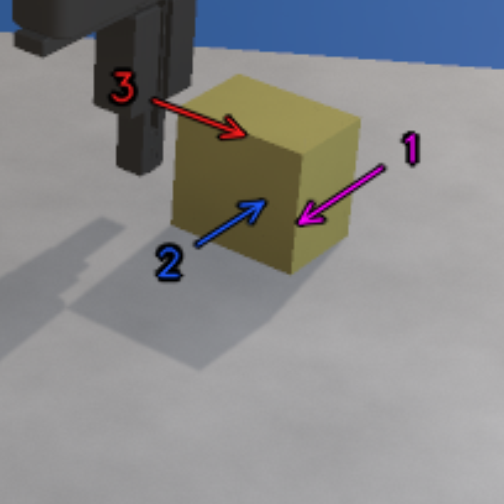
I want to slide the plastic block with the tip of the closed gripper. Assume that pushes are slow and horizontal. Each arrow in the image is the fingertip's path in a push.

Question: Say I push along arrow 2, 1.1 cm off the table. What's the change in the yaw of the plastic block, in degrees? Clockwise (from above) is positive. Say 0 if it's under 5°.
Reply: 0
